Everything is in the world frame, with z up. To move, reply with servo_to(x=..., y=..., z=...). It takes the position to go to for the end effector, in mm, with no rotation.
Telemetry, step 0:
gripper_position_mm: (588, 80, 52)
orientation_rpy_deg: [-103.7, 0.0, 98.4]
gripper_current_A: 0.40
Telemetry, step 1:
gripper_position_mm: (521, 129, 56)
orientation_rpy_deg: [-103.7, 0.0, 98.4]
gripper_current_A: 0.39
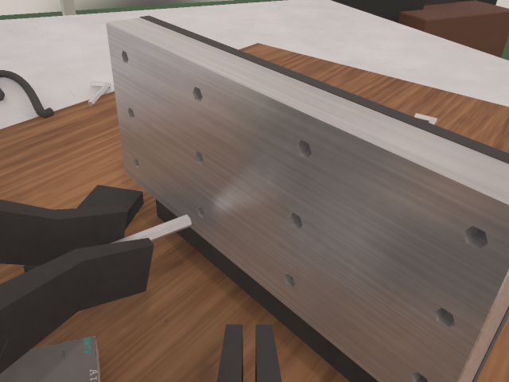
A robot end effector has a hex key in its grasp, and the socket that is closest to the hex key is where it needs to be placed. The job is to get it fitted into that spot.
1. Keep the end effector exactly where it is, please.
servo_to(x=521, y=129, z=56)
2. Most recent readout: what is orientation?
[-103.7, 0.0, 98.4]
